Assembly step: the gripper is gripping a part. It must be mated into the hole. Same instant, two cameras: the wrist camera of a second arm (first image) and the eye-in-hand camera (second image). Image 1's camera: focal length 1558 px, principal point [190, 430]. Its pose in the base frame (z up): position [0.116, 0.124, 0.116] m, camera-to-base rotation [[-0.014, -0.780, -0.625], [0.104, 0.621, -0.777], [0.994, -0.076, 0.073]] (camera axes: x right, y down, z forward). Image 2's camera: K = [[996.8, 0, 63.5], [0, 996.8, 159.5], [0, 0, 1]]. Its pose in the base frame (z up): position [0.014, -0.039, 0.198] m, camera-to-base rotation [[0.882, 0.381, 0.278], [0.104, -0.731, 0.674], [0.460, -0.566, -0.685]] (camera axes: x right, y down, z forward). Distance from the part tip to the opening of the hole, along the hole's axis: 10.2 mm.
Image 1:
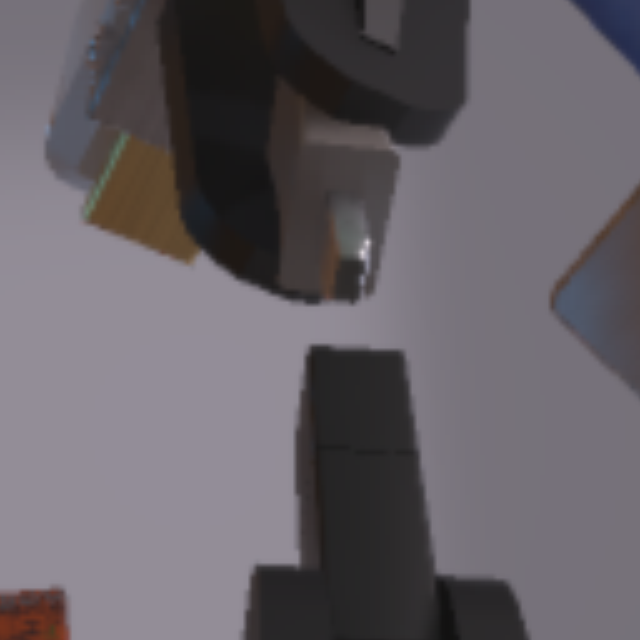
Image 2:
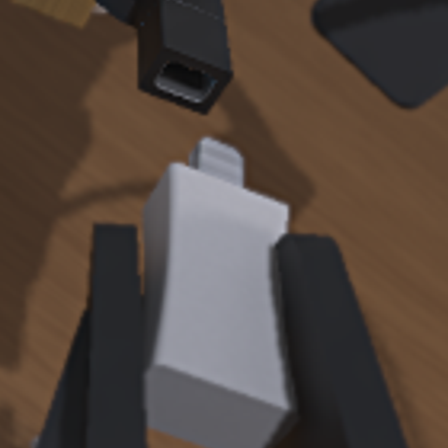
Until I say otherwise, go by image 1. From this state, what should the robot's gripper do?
Swing the part's tail end 2 degrees right and 5 degrees towards the camera, pivoting on its leading end. Roll it 3 degrees clockwise, as seen from its tail end. Move the part 1 mm left and 3 mm away from the camera. Then slide it straight in.
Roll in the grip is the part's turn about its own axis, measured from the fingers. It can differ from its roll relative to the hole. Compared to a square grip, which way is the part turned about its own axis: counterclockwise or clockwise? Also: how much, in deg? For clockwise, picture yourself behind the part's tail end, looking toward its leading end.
19 degrees clockwise
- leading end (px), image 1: [348, 280]
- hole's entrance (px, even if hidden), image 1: [348, 401]
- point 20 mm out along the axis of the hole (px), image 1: [334, 241]
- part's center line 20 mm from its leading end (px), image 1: [328, 165]
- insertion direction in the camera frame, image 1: [-0.02, 0.63, -0.78]
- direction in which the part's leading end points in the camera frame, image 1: [0.00, 0.55, -0.83]
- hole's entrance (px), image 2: [185, 82]
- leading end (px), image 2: [216, 149]
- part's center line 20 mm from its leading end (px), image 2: [211, 292]
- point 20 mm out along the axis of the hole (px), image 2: [195, 207]
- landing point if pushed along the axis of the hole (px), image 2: [209, 89]
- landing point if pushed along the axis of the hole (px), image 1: [357, 366]
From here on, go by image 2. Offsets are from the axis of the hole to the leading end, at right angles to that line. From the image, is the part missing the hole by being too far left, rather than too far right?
No
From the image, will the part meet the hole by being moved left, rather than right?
Yes
